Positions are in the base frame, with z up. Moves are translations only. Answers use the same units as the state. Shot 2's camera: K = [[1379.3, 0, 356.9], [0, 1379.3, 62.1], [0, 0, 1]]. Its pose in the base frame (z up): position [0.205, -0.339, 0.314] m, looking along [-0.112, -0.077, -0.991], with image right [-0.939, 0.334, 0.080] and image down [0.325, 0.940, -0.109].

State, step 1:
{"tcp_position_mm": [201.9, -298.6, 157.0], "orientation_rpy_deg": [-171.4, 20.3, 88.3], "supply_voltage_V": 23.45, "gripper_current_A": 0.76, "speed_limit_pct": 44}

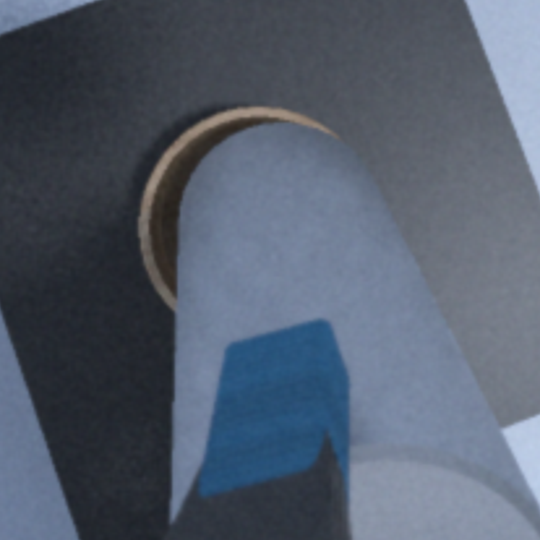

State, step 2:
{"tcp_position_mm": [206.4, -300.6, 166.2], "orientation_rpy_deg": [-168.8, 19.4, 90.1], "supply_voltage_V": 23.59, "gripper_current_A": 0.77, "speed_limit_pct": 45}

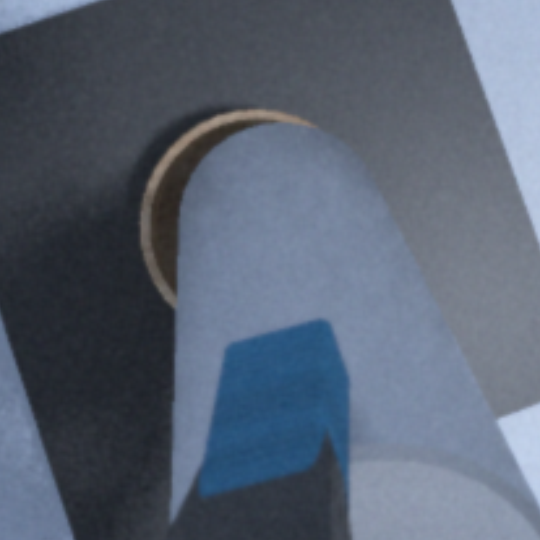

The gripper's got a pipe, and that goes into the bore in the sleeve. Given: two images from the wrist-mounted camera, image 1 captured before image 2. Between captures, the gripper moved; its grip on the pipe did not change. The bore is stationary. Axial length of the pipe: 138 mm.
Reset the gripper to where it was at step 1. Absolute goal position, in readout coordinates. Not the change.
[201.9, -298.6, 157.0]

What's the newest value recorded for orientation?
[-168.8, 19.4, 90.1]
